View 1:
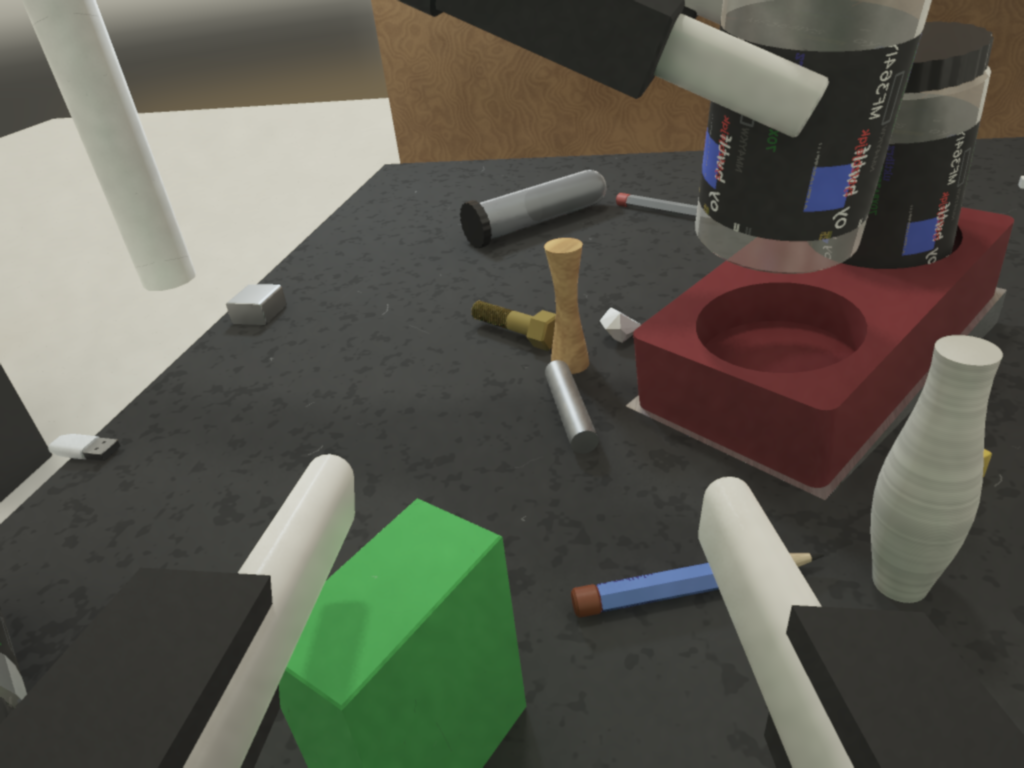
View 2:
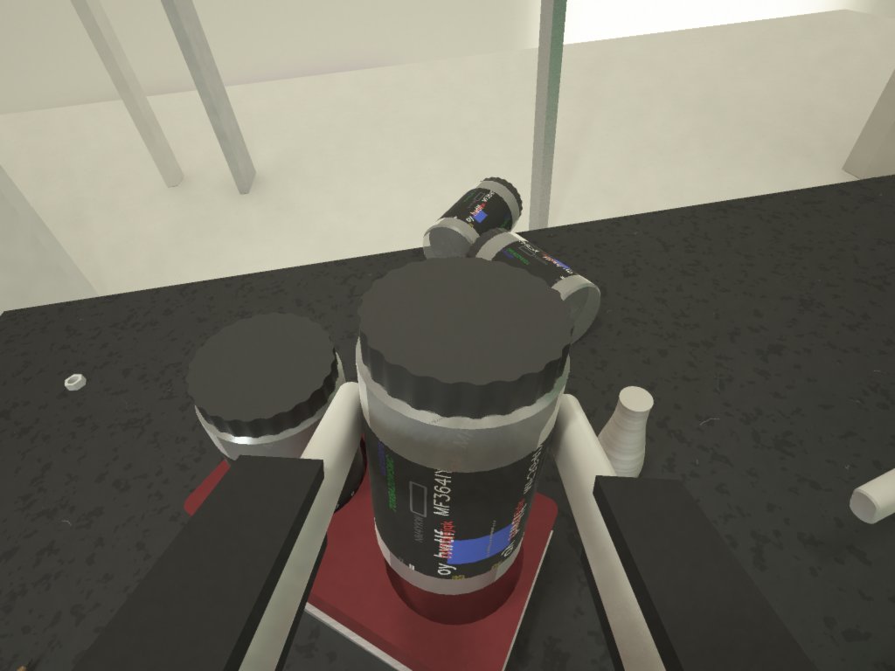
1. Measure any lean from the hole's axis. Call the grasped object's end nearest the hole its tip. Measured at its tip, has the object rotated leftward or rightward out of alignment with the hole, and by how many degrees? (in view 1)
Leftward, 7°
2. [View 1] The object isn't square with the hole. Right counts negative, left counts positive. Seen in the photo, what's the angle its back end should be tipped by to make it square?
7°
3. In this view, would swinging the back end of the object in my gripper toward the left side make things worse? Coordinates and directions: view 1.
No
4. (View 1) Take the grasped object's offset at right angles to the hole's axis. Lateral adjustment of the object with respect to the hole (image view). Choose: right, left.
Right
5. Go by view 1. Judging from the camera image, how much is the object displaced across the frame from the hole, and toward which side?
3.6 mm toward the left
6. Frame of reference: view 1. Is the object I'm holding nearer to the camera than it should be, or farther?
It's farther than it should be.
